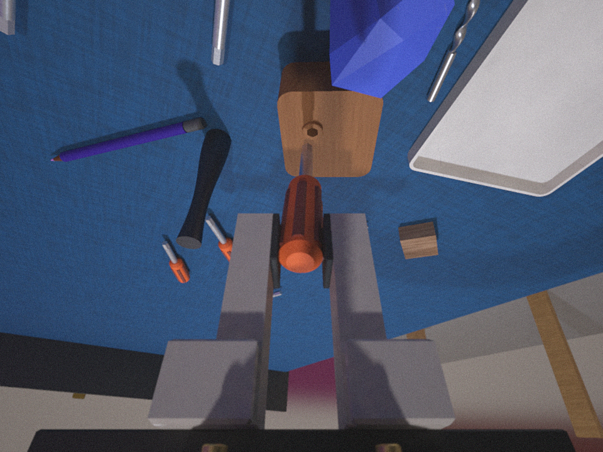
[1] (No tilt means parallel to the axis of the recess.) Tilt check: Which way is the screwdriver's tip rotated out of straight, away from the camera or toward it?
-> The tip is rotated 19° away from the camera.
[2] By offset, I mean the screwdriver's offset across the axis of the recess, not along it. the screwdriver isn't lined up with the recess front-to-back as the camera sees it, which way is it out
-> back, away from the camera
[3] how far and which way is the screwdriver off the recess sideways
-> 2.6 mm left
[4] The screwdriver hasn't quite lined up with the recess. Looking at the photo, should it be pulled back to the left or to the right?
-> It should be pulled back to the right.
